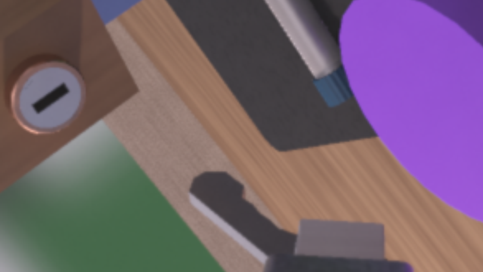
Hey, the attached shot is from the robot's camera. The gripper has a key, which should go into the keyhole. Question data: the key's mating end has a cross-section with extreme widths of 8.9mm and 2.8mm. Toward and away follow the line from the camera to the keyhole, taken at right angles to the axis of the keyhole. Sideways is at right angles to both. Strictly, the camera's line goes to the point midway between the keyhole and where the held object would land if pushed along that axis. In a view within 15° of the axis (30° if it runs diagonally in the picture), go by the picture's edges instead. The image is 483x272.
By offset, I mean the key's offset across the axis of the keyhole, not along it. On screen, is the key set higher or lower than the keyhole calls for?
higher
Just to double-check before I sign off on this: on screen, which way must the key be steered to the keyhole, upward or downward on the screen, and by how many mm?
Downward, 7 mm
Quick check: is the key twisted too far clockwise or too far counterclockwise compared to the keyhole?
clockwise
